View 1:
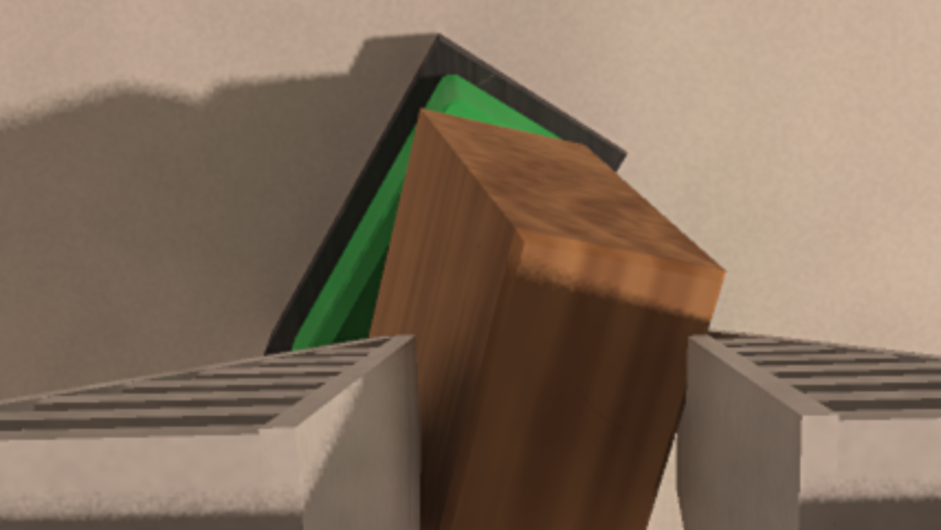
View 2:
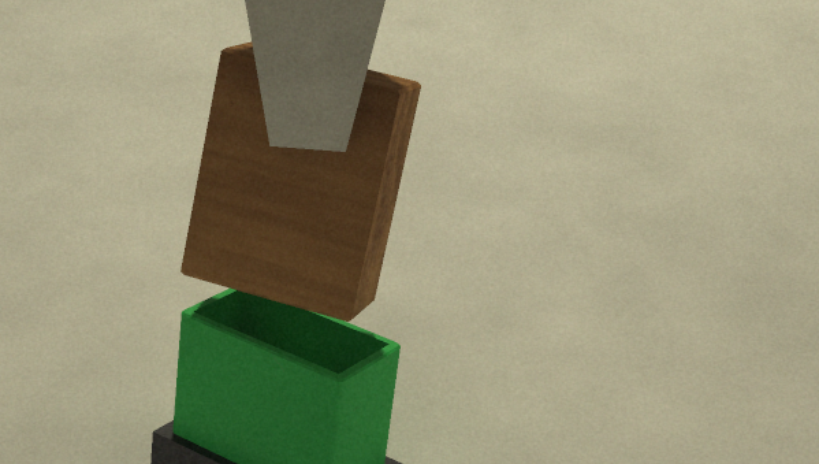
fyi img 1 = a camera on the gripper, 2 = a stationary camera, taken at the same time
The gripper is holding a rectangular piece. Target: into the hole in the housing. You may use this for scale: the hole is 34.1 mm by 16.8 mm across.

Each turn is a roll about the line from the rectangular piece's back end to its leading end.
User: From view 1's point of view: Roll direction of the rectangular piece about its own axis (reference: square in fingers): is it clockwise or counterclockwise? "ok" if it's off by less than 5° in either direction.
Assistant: clockwise
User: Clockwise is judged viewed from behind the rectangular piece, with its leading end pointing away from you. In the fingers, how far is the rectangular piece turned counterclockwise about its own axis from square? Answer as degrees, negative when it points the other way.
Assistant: -16
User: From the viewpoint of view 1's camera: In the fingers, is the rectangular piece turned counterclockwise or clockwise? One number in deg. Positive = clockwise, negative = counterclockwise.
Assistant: 16
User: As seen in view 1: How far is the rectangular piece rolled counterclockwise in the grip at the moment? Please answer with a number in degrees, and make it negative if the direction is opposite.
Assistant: -16
